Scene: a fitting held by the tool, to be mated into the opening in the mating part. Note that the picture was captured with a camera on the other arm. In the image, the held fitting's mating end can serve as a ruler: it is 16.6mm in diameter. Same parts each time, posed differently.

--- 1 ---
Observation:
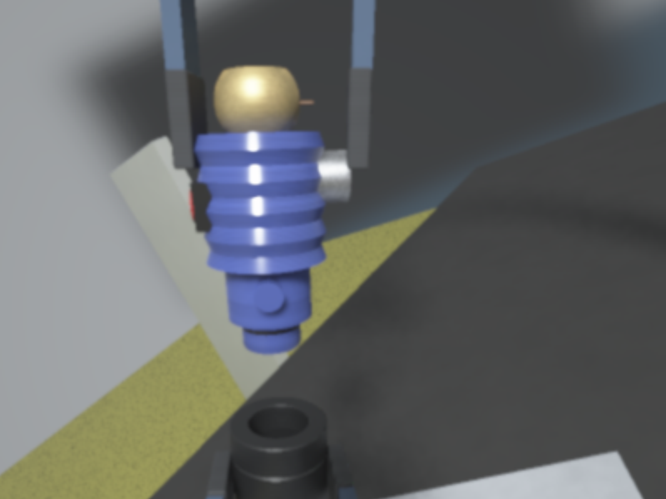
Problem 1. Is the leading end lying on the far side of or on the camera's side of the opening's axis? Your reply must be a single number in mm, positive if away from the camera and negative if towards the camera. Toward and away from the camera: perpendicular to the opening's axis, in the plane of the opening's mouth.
-5

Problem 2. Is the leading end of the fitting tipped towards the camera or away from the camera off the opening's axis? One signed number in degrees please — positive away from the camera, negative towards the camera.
0

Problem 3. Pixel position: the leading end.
(272, 342)

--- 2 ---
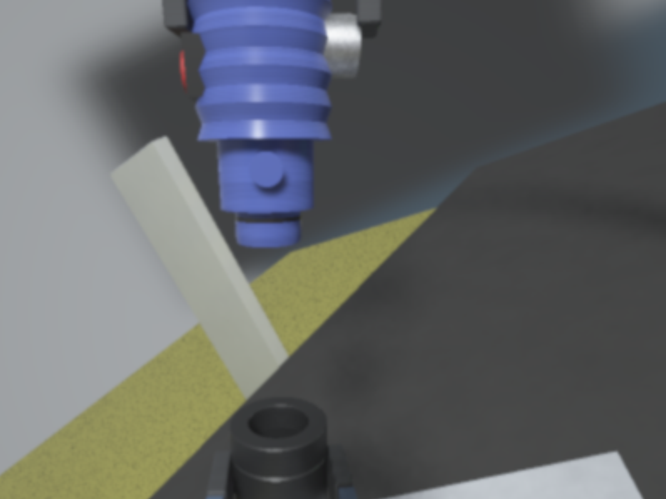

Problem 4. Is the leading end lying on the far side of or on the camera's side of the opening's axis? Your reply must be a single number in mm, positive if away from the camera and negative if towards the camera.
-8

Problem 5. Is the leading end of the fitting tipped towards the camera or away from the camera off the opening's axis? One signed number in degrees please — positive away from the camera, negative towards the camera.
-2

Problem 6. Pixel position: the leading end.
(269, 241)

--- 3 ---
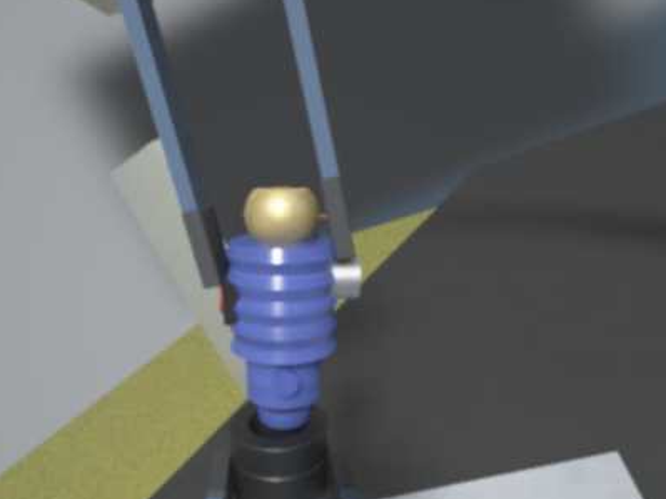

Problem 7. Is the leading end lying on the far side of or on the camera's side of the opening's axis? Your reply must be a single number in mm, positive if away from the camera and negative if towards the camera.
2

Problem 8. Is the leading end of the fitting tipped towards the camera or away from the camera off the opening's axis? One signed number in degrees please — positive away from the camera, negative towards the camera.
-2

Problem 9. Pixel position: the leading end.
(284, 415)

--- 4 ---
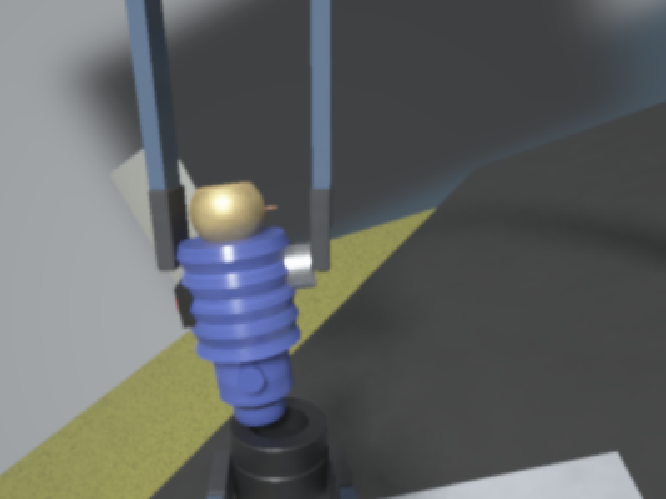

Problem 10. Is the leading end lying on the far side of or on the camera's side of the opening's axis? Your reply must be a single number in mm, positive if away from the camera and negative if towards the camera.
3

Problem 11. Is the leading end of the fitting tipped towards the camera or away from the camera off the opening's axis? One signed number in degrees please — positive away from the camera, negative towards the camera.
-1

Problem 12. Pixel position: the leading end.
(260, 411)

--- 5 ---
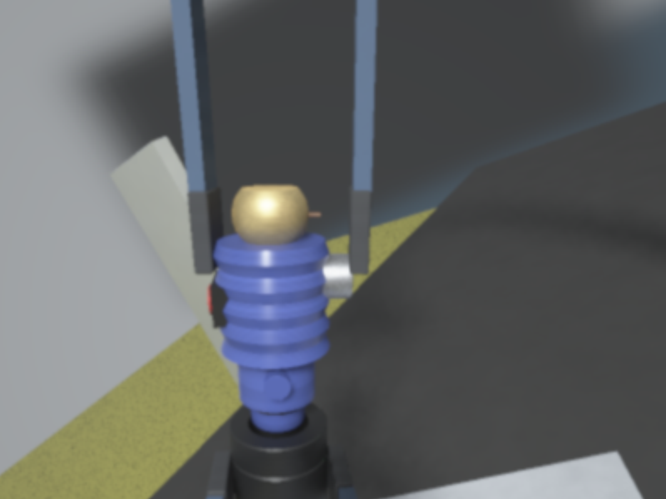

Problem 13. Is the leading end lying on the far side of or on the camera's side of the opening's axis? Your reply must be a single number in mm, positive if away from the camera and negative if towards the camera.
0

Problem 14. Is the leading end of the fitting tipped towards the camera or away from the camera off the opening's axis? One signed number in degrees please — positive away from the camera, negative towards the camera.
0

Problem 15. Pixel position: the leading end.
(278, 417)
